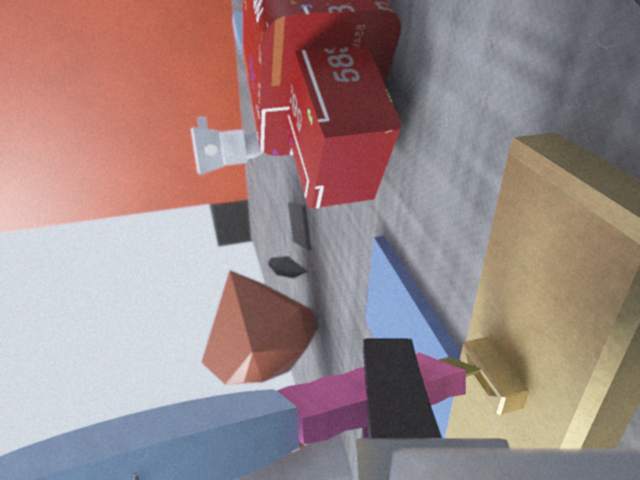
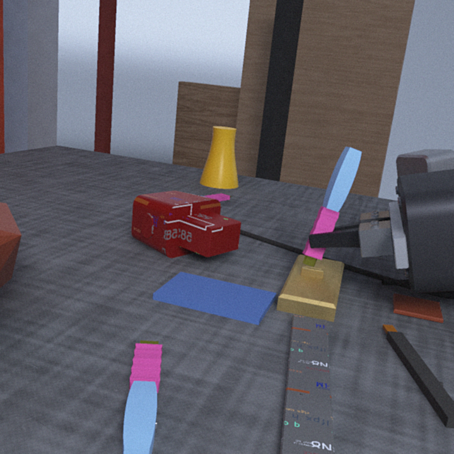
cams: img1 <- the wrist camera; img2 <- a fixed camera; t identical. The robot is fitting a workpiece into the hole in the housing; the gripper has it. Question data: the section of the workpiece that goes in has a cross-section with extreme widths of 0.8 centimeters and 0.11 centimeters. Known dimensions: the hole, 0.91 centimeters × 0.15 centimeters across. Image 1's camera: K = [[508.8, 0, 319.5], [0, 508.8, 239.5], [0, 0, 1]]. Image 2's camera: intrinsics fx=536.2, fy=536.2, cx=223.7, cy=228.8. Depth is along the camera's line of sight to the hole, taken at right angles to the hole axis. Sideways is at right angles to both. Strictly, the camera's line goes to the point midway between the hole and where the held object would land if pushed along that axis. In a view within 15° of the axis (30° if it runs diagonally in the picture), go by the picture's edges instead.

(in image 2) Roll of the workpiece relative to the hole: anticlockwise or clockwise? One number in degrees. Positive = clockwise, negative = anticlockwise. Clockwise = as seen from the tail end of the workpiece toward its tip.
-27
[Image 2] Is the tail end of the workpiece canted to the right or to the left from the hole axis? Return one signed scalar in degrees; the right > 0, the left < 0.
12
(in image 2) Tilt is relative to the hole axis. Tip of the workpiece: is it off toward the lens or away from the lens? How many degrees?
Toward the lens, 11°
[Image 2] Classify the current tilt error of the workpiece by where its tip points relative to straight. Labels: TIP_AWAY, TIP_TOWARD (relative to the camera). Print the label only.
TIP_TOWARD
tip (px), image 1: [465, 365]
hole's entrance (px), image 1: [479, 377]
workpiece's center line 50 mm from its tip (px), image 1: [183, 446]
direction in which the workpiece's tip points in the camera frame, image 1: [0.87, -0.09, 0.49]
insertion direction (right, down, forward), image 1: [0.96, -0.15, 0.23]
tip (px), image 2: [308, 265]
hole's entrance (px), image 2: [313, 268]
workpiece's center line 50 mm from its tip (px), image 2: [339, 185]
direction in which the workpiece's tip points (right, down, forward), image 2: [-0.34, 0.93, 0.13]
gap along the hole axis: 1.2 mm
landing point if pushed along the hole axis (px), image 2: [308, 267]
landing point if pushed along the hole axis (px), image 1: [471, 364]
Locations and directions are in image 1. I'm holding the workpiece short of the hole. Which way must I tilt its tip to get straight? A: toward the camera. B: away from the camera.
A
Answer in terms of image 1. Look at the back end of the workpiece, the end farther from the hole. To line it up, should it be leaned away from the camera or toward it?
Away
